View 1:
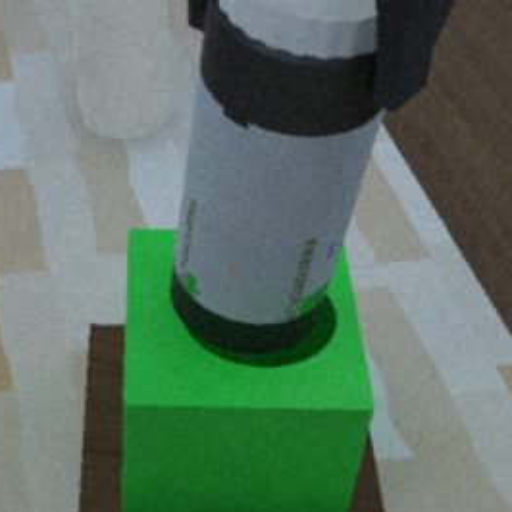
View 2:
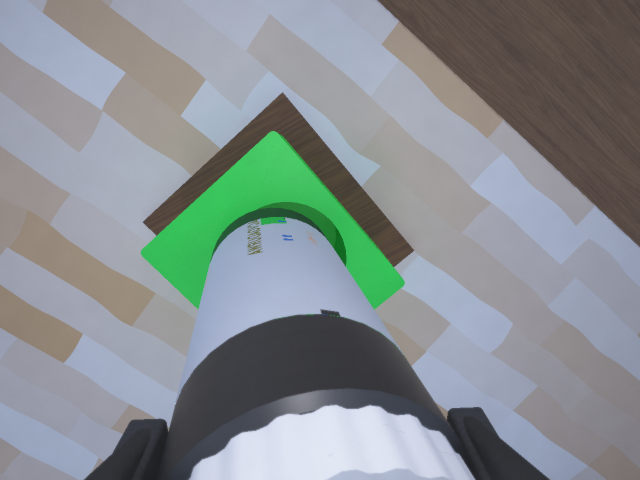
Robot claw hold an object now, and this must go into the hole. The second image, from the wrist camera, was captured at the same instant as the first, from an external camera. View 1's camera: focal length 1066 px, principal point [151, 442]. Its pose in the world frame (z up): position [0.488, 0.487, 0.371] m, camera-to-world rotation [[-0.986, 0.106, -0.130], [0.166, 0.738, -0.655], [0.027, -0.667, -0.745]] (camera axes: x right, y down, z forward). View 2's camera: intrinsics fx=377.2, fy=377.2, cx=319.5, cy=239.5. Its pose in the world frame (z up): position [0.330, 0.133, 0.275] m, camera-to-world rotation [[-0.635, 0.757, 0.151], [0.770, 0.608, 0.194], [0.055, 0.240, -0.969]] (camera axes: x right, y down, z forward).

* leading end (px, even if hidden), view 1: [245, 297]
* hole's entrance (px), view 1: [258, 313]
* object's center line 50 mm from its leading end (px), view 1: [264, 208]
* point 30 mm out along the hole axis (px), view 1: [266, 255]
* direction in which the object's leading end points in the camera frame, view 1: [-0.08, 0.55, 0.83]
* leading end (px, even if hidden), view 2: [273, 264]
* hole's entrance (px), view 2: [287, 261]
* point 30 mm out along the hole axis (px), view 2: [285, 280]
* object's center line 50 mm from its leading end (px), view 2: [281, 310]
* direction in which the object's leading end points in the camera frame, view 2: [-0.18, -0.31, 0.93]
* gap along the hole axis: 4.5 mm
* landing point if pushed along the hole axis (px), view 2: [273, 262]
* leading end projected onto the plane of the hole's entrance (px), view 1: [244, 305]

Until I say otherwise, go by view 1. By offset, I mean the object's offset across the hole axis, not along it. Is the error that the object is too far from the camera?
Yes

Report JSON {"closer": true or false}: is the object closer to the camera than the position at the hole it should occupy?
{"closer": false}

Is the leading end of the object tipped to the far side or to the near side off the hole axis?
far side
